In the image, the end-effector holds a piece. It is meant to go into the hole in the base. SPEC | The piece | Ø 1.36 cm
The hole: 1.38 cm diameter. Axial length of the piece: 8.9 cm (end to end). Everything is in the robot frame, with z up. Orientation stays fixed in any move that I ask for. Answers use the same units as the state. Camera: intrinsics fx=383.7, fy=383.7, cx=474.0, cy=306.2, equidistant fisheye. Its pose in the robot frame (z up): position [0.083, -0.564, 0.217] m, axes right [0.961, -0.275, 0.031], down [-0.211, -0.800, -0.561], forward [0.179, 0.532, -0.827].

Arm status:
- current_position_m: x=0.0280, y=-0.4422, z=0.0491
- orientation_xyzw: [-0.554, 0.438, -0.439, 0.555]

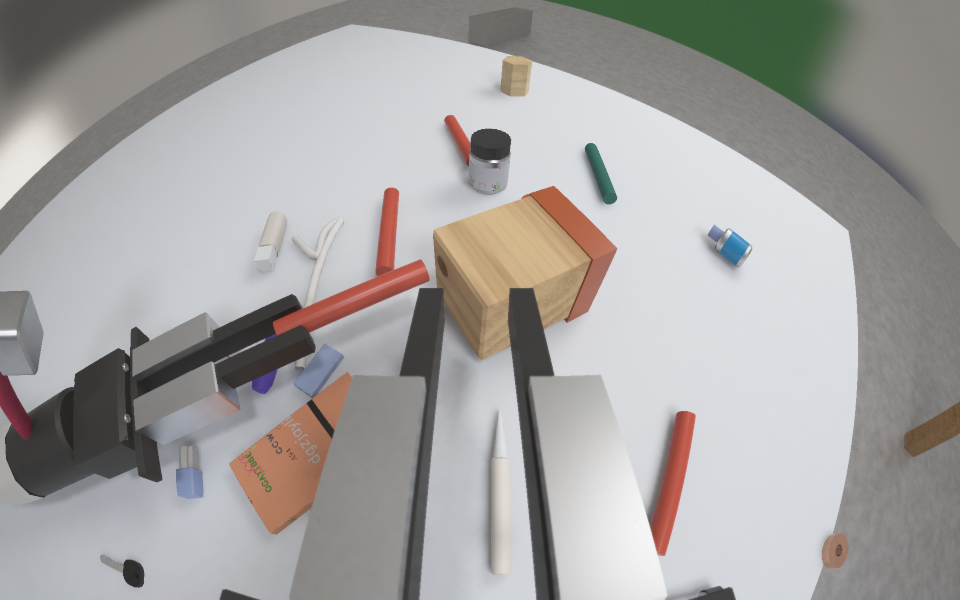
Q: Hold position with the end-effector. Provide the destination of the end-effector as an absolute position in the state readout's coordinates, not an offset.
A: x=0.0280, y=-0.4422, z=0.0491
